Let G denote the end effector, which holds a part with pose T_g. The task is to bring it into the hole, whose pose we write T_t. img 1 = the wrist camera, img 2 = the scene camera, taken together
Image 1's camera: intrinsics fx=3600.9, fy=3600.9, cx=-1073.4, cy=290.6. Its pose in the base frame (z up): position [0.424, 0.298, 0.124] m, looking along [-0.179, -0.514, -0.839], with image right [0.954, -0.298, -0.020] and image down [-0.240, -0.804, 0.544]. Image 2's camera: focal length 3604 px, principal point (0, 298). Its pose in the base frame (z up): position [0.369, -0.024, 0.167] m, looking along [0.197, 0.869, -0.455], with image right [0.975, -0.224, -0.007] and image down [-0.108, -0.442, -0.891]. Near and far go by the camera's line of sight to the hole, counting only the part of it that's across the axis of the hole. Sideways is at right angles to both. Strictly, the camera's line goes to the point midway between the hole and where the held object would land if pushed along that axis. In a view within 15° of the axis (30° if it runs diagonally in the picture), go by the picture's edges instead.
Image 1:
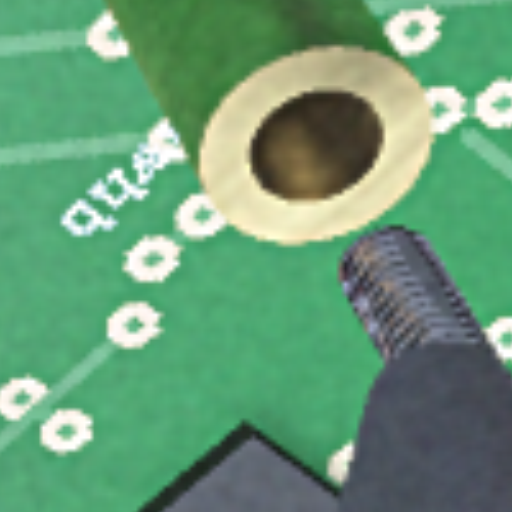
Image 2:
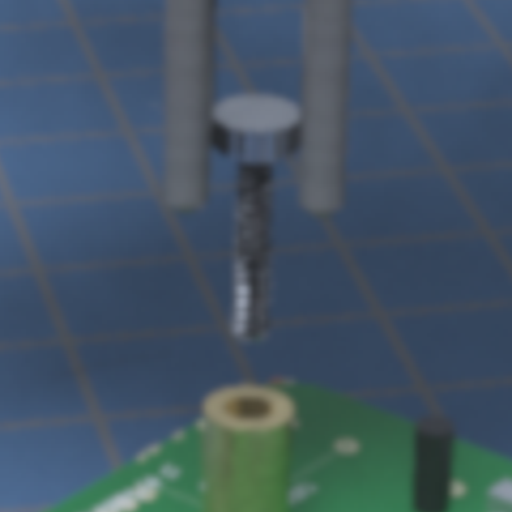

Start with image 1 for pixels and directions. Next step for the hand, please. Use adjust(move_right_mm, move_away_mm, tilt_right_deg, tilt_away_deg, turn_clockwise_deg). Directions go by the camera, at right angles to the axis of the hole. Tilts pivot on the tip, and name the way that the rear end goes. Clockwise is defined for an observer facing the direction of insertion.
adjust(0.0, -0.1, 0, 0, 0)
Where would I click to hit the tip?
(384, 263)
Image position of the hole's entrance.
(315, 146)
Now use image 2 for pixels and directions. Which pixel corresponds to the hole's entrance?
(248, 408)
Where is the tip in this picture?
(250, 334)
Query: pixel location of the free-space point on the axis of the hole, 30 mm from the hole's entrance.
(257, 76)
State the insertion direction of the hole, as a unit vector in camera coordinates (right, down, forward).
[0.01, 0.89, 0.45]
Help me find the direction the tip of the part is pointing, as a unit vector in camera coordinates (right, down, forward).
[0.01, 0.89, 0.45]
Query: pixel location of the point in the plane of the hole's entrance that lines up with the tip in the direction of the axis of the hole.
(248, 408)
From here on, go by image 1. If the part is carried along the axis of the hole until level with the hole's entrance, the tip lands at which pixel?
(316, 148)
